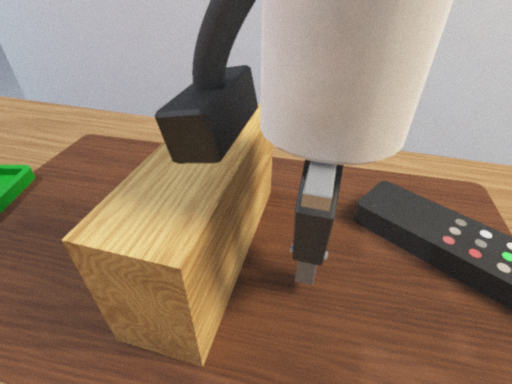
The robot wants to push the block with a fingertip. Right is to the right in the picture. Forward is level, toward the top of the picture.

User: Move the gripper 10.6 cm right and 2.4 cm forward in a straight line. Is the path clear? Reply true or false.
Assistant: false
